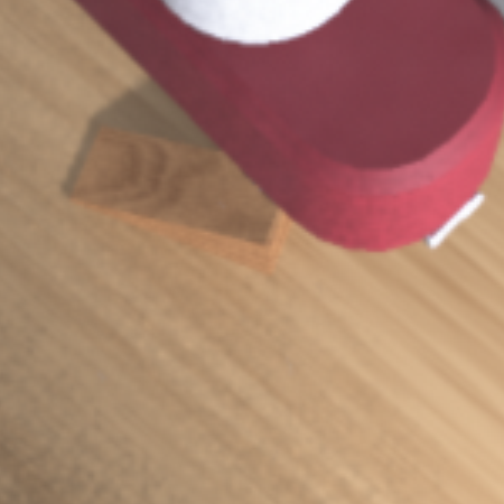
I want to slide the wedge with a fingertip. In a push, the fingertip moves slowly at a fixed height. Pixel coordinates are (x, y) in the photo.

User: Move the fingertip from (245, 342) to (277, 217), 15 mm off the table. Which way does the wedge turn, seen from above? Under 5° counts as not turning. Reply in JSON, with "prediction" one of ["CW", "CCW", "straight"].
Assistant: {"prediction": "CCW"}
